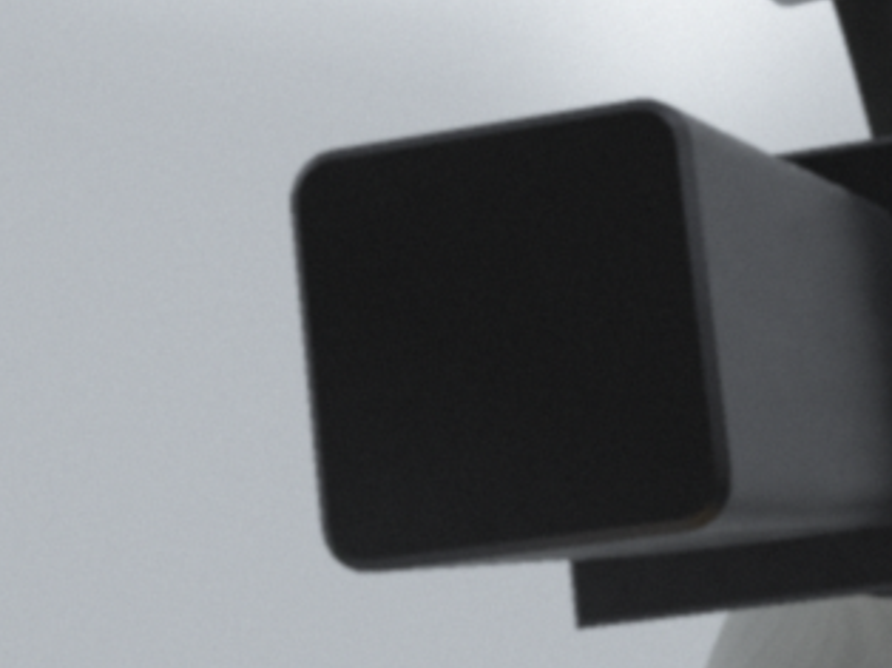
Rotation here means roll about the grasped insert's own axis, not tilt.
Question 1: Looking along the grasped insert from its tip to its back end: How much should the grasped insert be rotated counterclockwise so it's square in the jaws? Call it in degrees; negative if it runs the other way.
5
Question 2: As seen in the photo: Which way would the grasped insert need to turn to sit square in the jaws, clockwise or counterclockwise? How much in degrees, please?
Counterclockwise, 5°
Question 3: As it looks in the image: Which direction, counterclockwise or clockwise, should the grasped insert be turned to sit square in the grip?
Counterclockwise
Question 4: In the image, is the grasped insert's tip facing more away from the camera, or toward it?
Toward
